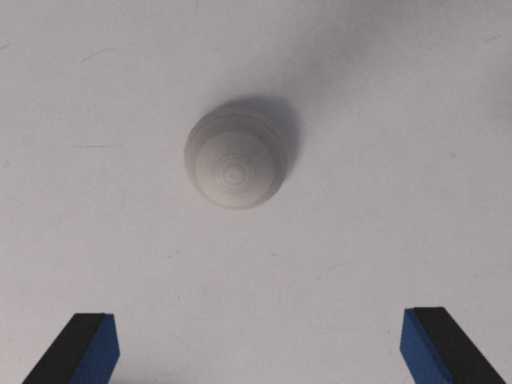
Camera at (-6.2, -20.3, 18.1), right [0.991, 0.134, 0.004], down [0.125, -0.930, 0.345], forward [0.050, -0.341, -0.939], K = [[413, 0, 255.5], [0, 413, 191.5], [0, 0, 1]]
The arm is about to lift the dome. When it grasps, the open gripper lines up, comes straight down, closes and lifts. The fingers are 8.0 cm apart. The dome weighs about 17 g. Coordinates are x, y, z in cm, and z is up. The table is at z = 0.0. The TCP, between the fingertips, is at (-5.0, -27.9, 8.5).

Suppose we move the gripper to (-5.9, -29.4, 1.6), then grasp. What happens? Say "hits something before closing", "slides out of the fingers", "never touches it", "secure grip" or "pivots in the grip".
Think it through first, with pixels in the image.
Open fingertips: (145, 256) and (323, 253)
Their height above the table: 1.6 cm
Way in: clear.
Between the pads: nothing. They close 1.5 cm to the side of it.
Answer: never touches it

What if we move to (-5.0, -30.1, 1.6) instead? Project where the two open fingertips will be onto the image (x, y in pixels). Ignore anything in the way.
(163, 270) and (338, 267)

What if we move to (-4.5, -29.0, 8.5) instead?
(135, 364) and (409, 359)
